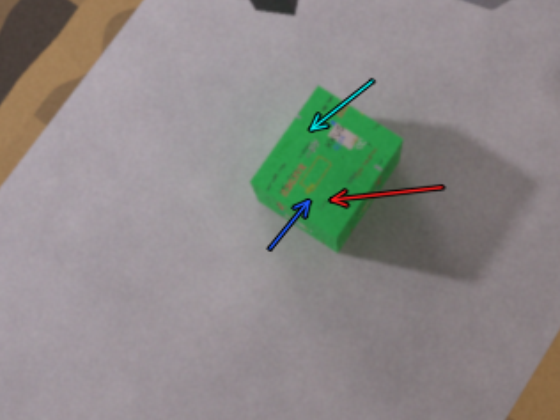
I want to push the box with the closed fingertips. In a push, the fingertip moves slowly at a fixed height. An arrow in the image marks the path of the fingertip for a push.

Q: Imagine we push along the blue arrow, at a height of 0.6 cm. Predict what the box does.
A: It slides along with almost no turn.
